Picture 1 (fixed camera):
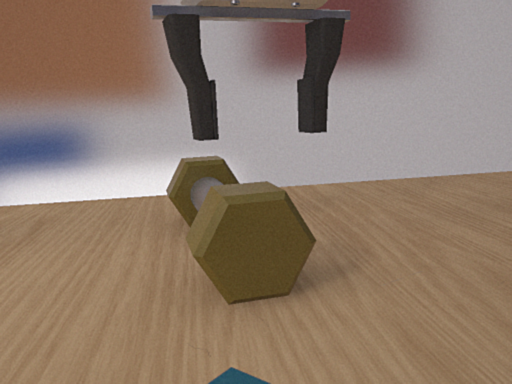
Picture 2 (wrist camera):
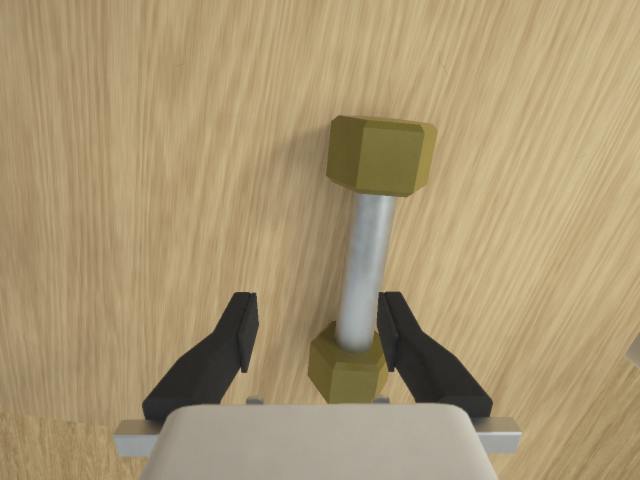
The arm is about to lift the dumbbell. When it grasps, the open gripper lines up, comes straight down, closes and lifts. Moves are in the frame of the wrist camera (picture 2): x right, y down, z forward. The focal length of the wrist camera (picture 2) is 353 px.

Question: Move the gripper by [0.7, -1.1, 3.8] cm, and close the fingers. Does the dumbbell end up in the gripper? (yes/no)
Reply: no

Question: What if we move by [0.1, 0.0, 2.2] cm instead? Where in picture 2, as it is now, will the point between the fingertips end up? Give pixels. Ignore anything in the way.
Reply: [319, 301]

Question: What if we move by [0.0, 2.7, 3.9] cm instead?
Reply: [318, 342]
